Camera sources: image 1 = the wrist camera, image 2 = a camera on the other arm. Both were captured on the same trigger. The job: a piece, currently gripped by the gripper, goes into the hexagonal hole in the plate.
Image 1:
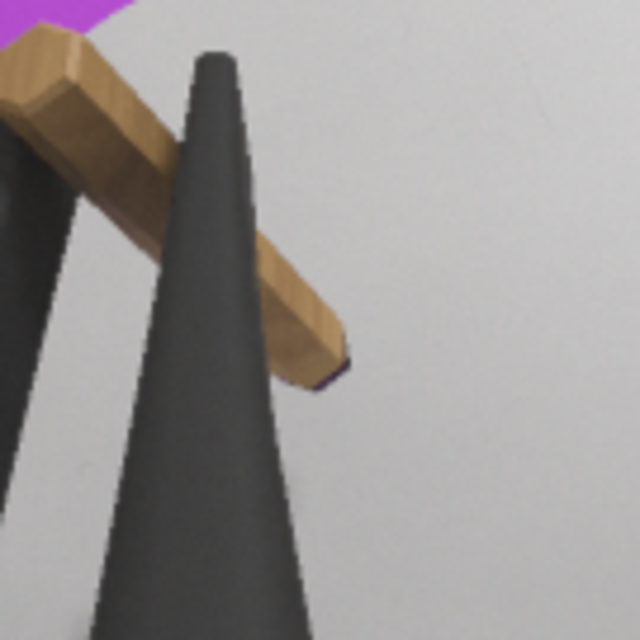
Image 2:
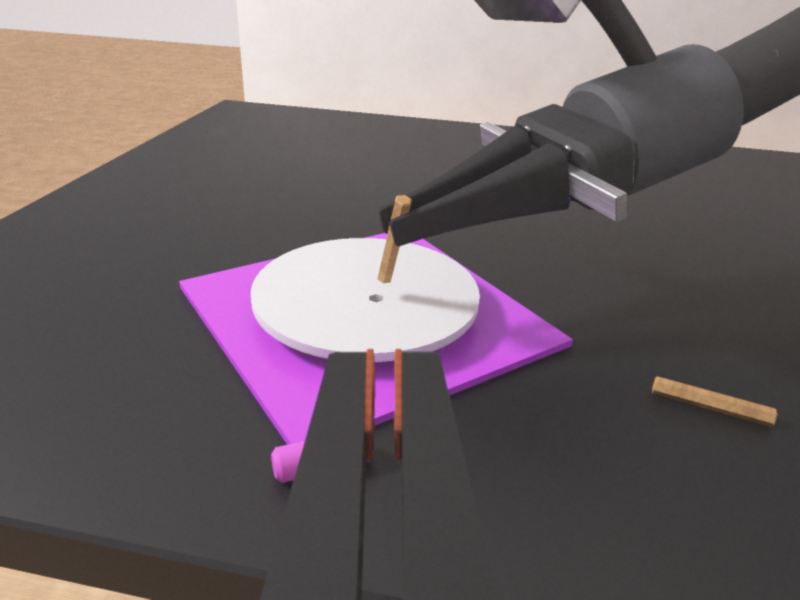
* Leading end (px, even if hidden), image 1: [310, 351]
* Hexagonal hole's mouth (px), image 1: [311, 354]
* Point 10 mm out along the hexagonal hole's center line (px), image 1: [302, 309]
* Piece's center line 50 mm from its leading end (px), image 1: [42, 77]
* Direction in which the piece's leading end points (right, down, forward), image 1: [0.39, 0.57, 0.73]
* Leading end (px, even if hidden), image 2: [384, 279]
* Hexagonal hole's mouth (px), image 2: [376, 298]
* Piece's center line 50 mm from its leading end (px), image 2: [402, 202]
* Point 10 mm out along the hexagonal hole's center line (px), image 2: [376, 281]
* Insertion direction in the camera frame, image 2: [-0.04, 0.86, 0.51]
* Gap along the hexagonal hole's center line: 10.0 mm
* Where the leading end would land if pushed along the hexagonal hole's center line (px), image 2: [383, 295]
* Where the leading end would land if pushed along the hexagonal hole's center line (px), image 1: [319, 396]
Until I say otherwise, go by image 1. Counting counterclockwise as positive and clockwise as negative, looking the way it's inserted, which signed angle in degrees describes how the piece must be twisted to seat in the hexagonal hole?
9.2°
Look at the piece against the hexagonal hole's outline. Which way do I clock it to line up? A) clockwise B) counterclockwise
B
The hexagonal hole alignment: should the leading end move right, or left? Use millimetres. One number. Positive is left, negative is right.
0.0
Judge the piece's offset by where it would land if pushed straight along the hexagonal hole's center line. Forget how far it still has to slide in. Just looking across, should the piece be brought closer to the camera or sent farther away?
farther away
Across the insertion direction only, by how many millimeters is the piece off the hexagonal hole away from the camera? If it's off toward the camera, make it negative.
-4.7 mm
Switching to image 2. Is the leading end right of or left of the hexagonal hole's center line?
Right
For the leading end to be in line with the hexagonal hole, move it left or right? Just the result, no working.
Left
